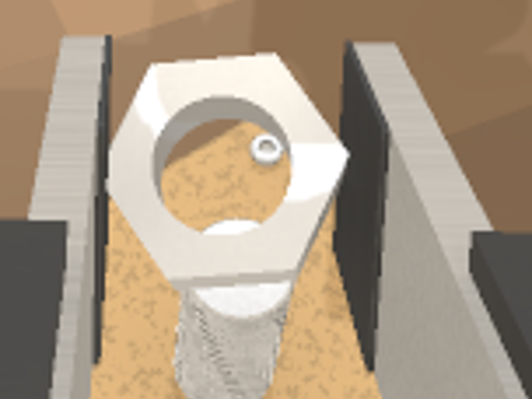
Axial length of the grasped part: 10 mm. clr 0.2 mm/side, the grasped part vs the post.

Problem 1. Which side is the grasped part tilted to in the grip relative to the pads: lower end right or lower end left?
Right

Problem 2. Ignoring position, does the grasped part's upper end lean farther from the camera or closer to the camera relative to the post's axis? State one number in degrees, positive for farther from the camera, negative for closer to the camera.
-18

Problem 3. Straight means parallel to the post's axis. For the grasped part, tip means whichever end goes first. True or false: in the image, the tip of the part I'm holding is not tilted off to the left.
True

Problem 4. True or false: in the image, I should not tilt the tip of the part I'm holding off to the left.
False
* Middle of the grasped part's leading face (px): [227, 183]
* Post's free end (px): [239, 267]
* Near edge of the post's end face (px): [232, 318]
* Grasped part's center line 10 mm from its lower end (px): [222, 165]
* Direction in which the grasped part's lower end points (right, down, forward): [0.11, 0.24, 0.96]
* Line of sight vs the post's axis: 24°
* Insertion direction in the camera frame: [0.00, 0.52, 0.86]
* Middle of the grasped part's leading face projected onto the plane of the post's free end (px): [216, 267]
